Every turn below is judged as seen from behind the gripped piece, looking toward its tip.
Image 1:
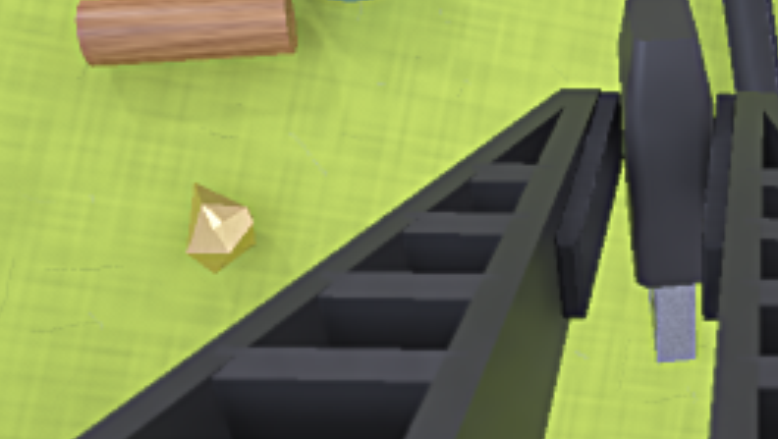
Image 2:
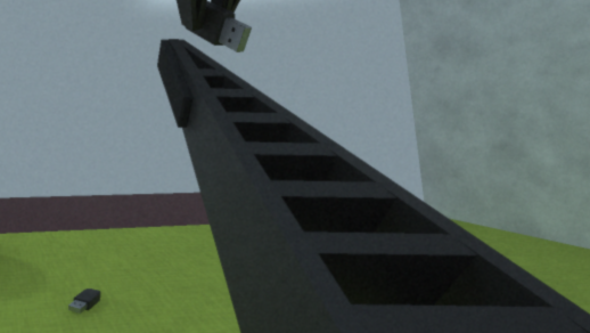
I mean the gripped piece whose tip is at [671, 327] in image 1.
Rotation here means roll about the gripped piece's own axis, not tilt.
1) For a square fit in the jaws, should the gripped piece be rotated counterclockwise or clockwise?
clockwise

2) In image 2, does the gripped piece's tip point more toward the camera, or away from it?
toward

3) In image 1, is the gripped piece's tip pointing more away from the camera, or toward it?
away
